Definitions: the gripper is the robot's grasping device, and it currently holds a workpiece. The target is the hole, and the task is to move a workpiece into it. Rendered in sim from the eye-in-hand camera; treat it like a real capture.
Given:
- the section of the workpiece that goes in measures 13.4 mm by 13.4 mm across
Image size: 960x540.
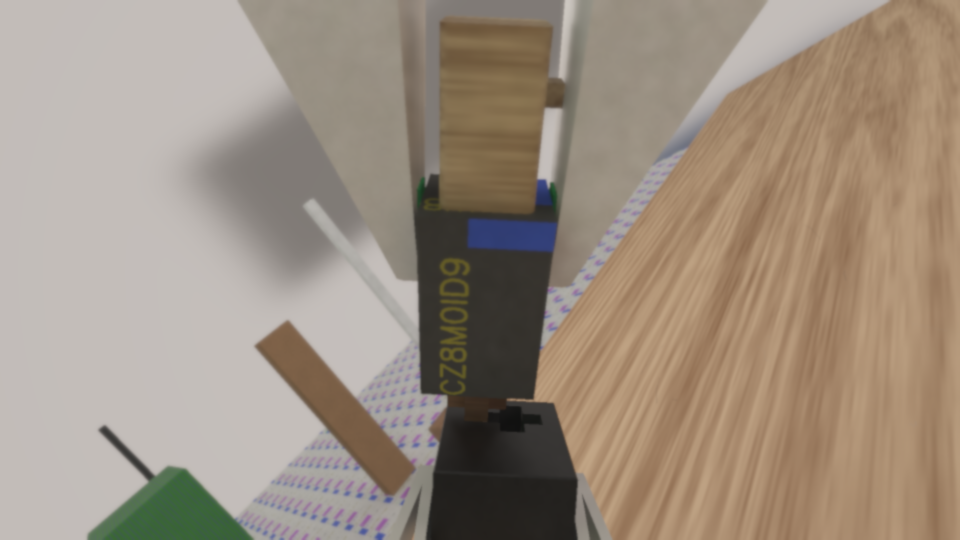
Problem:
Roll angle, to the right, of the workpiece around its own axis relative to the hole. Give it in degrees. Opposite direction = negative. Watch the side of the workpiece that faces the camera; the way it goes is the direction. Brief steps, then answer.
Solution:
Across its tip, its midline runs from (449, 398) to (504, 401)
Matched to the hole, that would run from (449, 398) to (504, 401)
So it's rolled about 0°
Final answer: 0
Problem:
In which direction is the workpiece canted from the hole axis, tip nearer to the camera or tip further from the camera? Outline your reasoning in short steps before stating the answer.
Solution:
If it were straight, the workpiece would be seen about 67° from end-on
It's seen about 45° from end-on
Its tail end leans 67 - 45 = 22° nearer to the camera, so its tip points further from the camera
Final answer: further
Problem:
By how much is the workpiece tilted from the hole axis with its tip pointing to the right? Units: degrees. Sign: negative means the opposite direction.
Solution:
-1
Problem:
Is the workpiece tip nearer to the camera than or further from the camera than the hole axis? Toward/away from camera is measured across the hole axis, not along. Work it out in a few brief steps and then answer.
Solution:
Tip at (476, 400), hole at (511, 418)
Gap along the axis ≈ 2.6 mm
Pushed straight in, it lands at (476, 410)
Its miss has a component of 5.1 px further from the camera
Scale that way ≈ 1.86 px/mm
Offset = 5.1 / 1.86 = 2.7 mm
Final answer: further
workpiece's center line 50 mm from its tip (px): (487, 198)
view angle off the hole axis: 66°
